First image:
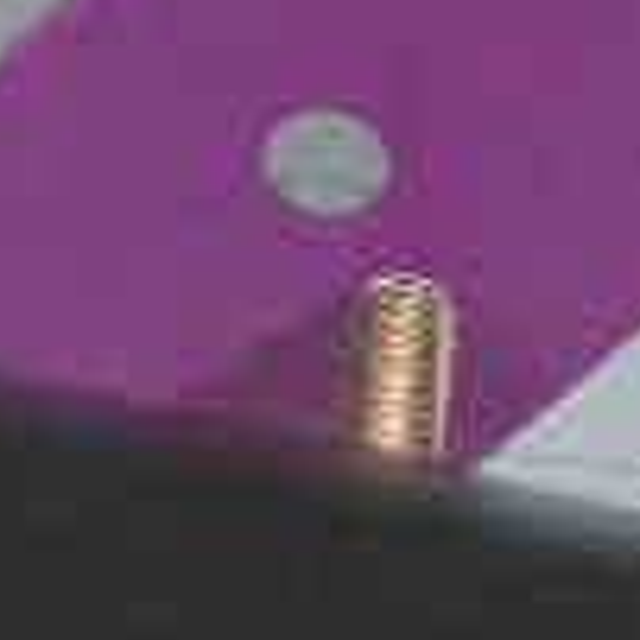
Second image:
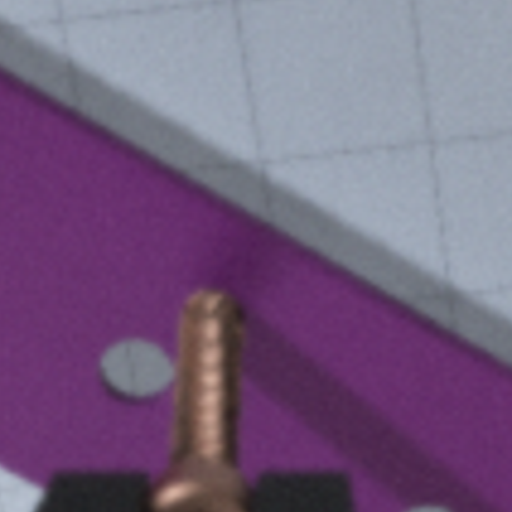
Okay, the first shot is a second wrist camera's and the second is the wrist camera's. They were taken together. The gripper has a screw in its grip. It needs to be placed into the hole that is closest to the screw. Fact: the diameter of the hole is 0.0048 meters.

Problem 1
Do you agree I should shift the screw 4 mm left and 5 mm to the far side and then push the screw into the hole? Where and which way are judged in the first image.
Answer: Not yet. That move goes the wrong way. Tilt the screw's tail end 3° to the near side, pivoting on its leading end. Move the screw 4 mm left and 5 mm to the near side. Then slide it straight in.
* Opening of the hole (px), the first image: (324, 170)
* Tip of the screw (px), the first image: (405, 316)
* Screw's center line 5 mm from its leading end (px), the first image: (396, 382)
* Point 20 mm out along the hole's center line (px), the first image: (276, 421)
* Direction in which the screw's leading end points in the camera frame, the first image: [0.01, -0.51, 0.86]
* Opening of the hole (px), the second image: (136, 373)
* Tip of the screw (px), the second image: (212, 316)
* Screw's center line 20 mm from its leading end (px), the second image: (203, 475)
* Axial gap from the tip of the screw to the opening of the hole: 0 mm
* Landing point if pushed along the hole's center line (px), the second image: (212, 314)
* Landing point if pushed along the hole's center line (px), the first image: (405, 314)
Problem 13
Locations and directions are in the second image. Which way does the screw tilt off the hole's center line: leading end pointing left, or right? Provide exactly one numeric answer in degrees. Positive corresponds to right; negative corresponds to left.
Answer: -3
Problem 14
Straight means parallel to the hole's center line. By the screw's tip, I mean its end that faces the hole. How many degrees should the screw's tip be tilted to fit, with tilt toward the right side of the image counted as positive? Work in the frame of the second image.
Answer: 3°
